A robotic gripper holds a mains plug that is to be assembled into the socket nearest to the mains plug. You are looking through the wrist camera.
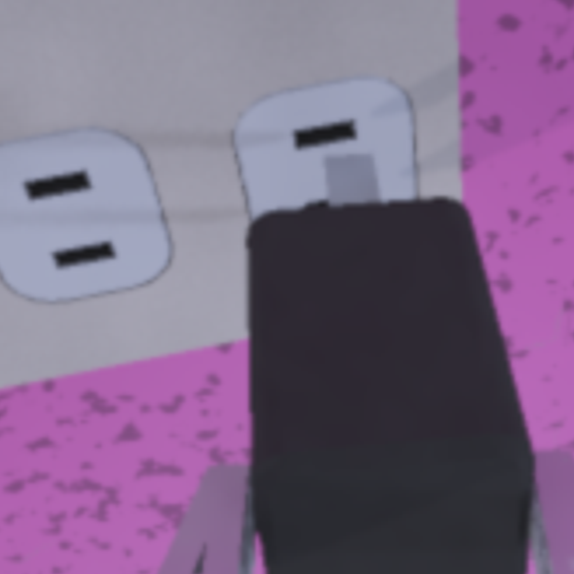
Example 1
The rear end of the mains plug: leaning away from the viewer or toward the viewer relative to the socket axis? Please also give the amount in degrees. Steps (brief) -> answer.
If it were straight, the mains plug would be seen about 44° from end-on
It's seen about 32° from end-on
Its rear end leans 44 - 32 = 12° toward the viewer, so its tip points away from the viewer
Answer: Toward, 12 degrees

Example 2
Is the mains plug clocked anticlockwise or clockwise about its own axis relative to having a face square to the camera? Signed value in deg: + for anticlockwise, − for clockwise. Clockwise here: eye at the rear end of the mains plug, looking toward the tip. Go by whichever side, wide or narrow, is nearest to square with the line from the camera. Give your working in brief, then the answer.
Across its tip, its midline runs from [326, 203] to [374, 199]
Square to the camera, that would run from [327, 204] to [374, 197]
So it's rolled about 4° clockwise
Answer: -4

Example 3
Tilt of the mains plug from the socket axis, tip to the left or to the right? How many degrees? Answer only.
Right, 4 degrees
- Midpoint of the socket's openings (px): [330, 171]
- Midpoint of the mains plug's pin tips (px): [350, 201]
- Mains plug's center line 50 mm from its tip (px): [387, 467]
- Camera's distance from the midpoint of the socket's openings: 16.9 cm
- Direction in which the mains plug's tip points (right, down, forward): [-0.11, -0.67, 0.74]
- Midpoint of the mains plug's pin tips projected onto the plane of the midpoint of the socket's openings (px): [343, 172]
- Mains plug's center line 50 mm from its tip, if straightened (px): [438, 519]
